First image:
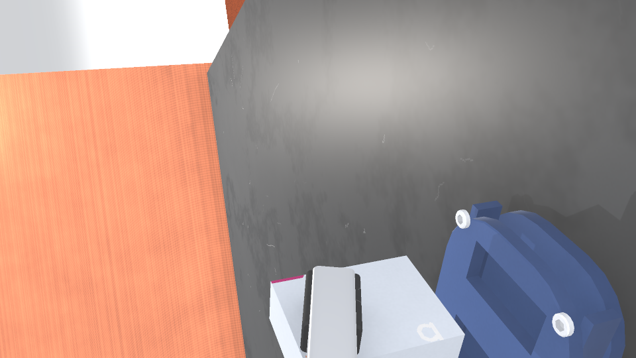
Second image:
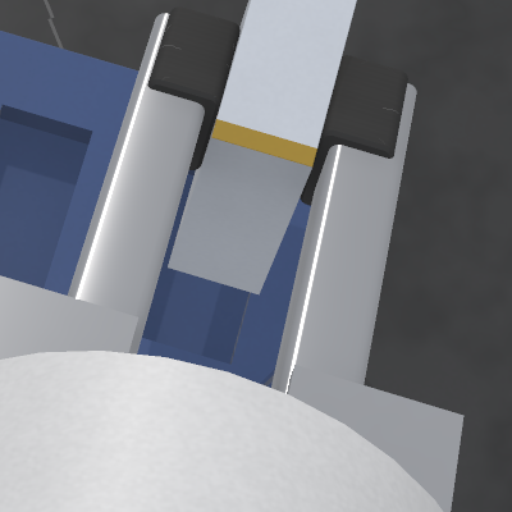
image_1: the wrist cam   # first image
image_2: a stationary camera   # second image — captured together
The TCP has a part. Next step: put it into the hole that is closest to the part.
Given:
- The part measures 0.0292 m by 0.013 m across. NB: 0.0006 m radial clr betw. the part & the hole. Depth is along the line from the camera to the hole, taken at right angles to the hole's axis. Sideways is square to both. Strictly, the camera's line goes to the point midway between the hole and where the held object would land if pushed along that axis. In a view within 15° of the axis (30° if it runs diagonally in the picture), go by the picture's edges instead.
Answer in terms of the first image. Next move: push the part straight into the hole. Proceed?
Yes. It's lined up and straight, so slide it straight in.
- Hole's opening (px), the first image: (502, 295)
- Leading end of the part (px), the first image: (429, 310)
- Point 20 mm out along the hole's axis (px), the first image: (438, 309)
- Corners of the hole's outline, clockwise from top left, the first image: (476, 240), (546, 315), (530, 355), (466, 278)
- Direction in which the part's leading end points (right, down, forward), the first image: [0.94, -0.12, 0.32]
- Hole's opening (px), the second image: (209, 259)
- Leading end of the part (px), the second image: (238, 191)
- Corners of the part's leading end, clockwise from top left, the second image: (218, 91), (306, 117), (258, 295), (167, 267)
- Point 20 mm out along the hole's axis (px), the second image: (231, 199)
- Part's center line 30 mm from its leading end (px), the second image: (276, 87)
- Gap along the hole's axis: 22.8 mm
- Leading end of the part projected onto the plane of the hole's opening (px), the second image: (212, 260)
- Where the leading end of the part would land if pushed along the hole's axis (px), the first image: (502, 293)
